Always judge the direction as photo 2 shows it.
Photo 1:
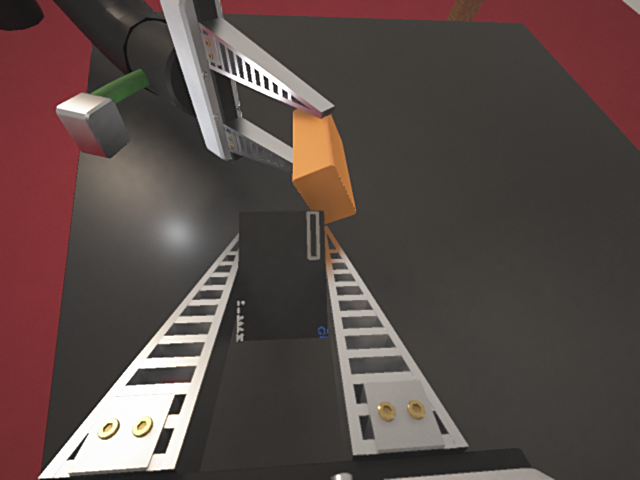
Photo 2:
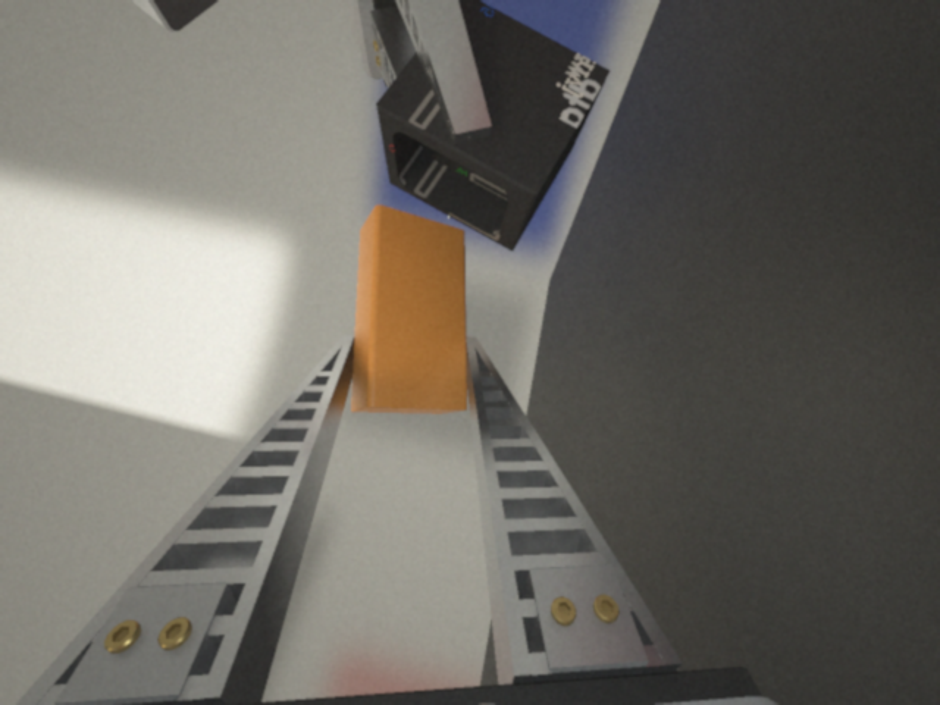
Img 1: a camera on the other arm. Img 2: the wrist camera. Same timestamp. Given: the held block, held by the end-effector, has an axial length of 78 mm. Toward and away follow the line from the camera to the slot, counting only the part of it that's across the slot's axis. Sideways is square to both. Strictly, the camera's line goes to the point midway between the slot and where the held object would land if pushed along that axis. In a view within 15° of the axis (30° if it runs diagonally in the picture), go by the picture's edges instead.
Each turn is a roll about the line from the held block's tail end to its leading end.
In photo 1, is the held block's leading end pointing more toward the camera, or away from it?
Toward

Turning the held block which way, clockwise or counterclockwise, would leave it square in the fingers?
Counterclockwise
